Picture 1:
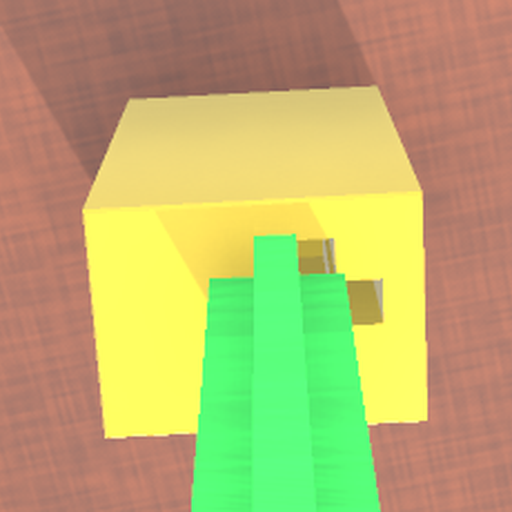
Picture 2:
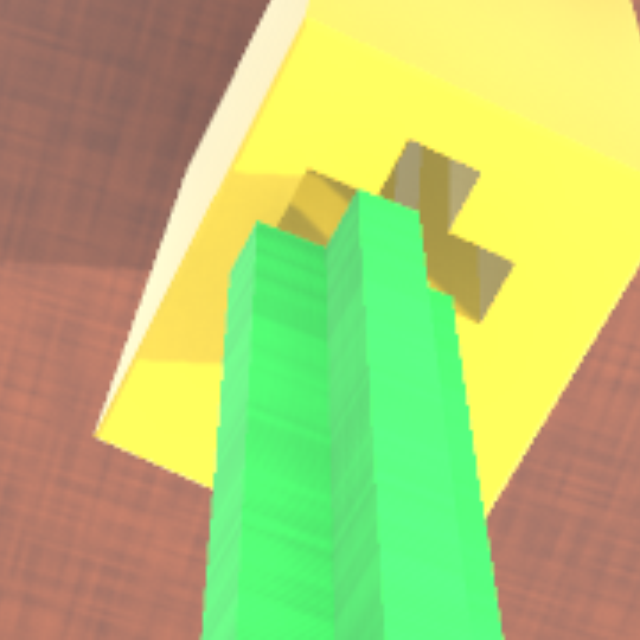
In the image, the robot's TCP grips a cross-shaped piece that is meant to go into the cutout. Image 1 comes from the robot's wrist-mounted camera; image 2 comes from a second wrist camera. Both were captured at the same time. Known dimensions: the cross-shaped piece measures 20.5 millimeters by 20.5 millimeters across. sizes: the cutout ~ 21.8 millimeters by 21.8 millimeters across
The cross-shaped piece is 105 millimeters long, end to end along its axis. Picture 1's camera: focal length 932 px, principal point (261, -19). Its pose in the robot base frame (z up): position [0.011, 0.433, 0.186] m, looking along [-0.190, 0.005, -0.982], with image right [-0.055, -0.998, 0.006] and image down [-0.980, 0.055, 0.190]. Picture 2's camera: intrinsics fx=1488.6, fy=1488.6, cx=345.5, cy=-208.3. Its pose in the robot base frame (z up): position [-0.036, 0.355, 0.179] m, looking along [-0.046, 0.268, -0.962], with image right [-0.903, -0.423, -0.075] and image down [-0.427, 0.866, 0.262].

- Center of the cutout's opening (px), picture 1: (312, 305)
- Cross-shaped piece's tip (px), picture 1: (277, 293)
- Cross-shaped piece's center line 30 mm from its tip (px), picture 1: (283, 446)
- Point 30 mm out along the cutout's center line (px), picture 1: (327, 434)
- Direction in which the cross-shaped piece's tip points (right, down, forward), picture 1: [0.00, -0.30, 0.95]
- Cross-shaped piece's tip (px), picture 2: (341, 284)
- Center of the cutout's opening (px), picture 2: (394, 246)
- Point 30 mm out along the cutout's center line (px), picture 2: (377, 466)
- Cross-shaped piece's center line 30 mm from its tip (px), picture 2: (350, 532)
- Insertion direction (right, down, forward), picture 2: [0.07, -0.26, 0.96]
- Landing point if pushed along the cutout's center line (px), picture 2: (342, 276)
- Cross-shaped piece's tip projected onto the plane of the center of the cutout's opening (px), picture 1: (277, 288)

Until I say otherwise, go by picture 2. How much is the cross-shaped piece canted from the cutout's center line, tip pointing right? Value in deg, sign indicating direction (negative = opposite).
-6

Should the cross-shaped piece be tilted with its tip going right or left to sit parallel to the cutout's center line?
Right

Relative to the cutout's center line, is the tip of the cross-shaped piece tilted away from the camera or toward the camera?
Toward

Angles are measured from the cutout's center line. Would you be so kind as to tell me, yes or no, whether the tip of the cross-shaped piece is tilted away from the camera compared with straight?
No

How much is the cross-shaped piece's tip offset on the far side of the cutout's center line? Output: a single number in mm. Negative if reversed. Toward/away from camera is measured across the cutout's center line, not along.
4

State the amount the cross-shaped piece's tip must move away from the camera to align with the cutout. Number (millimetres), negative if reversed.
-4

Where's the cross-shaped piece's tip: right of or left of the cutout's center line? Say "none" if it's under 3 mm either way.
Left

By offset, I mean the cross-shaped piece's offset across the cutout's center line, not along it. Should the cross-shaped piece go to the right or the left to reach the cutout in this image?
The right

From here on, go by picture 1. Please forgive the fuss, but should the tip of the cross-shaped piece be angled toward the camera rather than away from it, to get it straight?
No
